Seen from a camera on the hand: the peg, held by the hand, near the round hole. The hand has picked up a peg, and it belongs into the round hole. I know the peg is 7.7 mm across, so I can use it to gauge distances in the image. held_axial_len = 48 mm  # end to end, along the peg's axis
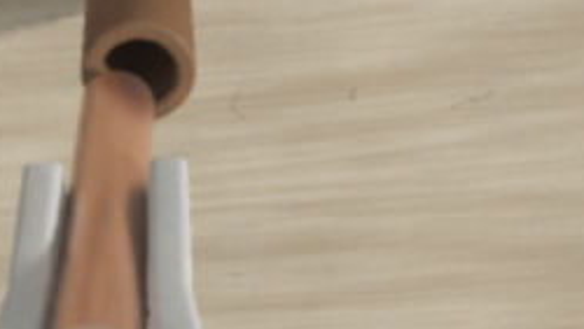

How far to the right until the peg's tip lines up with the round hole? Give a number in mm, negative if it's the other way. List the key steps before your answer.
Tip at x=117, y=105, round hole at x=138, y=74
Gap along the axis ≈ 2.7 mm
Pushed straight in, it lands at x=117, y=92
Its miss has a component of 20.6 px to the left
Scale that way ≈ 9.49 px/mm
Offset = 20.6 / 9.49 = 2.2 mm
=> +2.2
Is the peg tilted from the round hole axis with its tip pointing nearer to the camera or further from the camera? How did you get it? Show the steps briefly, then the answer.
If it were straight, the peg would be seen about 31° from end-on
It's seen about 24° from end-on
Its tail end leans 31 - 24 = 7° nearer to the camera, so its tip points further from the camera
=> Further
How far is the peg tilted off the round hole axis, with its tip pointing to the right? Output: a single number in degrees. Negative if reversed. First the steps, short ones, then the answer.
Tip at x=117, y=105
30 mm back along its center line: x=105, y=248
If it were straight, that would be at x=112, y=284
The difference has a component of 7.3 px to the left
At about 11.7 px/mm, that's 7.3 / 11.7 = 0.6 mm
Its tail end leans asin(0.6 / 30) = 1° that way, so its tip points to the right
=> +1
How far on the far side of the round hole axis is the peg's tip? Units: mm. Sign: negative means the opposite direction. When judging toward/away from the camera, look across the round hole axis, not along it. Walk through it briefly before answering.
Tip at x=117, y=105, round hole at x=138, y=74
Gap along the axis ≈ 2.7 mm
Pushed straight in, it lands at x=117, y=92
Its miss has a component of 17.7 px further from the camera
Scale that way ≈ 8.27 px/mm
Offset = 17.7 / 8.27 = 2.1 mm
=> +2.1
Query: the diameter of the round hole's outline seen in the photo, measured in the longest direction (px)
77 px
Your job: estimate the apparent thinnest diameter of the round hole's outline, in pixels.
67 px
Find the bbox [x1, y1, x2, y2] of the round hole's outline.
[99, 40, 176, 107]
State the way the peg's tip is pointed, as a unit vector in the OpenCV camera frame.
[0.01, -0.49, 0.87]
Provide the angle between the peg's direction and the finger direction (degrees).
10°
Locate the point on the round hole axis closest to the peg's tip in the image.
x=138, y=87
